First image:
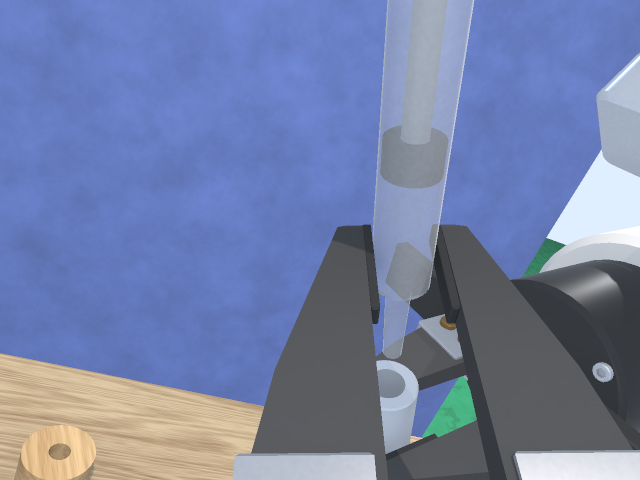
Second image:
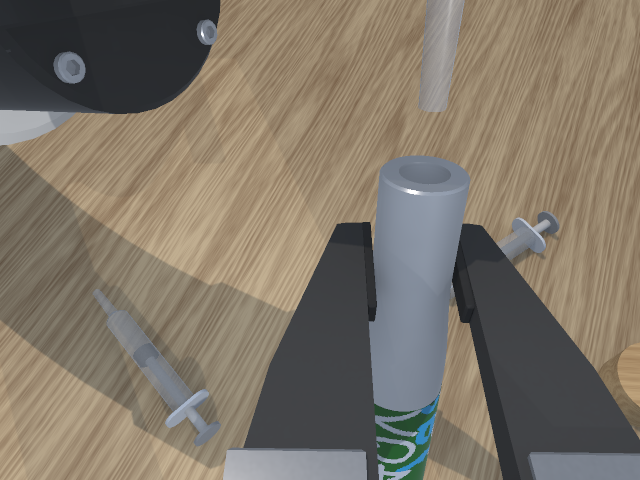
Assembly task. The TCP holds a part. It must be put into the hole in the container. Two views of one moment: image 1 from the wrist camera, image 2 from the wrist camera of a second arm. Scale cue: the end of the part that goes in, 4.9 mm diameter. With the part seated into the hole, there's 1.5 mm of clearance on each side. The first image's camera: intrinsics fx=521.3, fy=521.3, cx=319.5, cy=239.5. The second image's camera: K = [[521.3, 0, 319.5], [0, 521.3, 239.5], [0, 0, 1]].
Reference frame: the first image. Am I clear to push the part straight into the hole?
Yes. It's lined up and straight, so guide it straight in.
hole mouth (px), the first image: (387, 383)
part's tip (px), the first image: (392, 351)
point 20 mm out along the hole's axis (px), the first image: (394, 318)
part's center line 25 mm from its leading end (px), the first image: (402, 258)
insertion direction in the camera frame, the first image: [0.00, 0.81, 0.59]
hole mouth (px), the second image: (424, 172)
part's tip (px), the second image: (432, 107)
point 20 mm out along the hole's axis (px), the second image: (442, 36)
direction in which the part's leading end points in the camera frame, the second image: [-0.01, 0.85, 0.53]
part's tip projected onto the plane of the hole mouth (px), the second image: (423, 173)
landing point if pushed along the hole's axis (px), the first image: (388, 383)

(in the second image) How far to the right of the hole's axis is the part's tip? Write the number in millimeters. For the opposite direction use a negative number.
-0.2

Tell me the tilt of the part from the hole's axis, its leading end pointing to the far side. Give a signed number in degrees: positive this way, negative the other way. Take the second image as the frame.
0

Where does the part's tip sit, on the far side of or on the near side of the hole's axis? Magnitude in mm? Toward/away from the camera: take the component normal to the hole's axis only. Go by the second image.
near side, 0.2 mm

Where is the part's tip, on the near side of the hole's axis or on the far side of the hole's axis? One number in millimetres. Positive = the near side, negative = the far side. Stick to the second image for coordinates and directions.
0.2
